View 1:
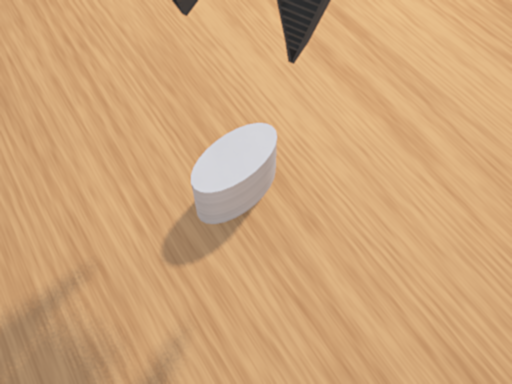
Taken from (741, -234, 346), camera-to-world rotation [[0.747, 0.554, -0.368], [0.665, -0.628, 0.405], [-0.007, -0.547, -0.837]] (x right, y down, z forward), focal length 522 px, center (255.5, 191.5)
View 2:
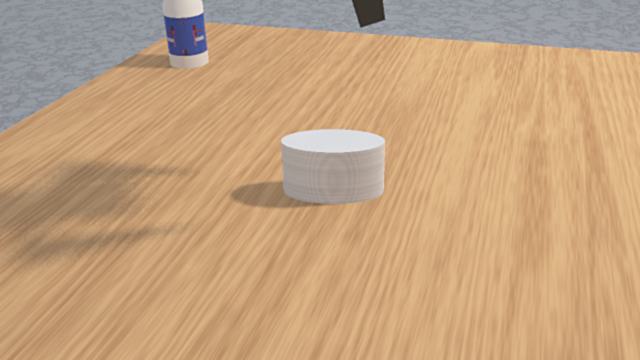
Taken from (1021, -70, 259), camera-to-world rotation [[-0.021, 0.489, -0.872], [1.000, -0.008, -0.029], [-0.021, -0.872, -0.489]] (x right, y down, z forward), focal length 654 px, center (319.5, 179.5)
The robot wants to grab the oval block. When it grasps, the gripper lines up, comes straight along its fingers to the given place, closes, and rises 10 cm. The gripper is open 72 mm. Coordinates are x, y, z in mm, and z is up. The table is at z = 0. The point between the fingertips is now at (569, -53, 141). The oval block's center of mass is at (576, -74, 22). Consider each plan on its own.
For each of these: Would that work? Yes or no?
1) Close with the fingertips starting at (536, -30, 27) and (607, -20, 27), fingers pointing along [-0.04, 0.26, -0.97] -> No
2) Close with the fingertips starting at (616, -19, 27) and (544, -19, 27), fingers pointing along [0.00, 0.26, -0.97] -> No
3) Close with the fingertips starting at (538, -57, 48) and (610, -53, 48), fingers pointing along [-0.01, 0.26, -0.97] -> No
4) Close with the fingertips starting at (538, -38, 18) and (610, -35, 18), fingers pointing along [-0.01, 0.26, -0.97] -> Yes
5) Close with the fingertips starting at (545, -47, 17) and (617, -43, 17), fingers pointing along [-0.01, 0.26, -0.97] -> Yes
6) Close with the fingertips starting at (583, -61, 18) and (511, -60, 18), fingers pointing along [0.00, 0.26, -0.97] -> No
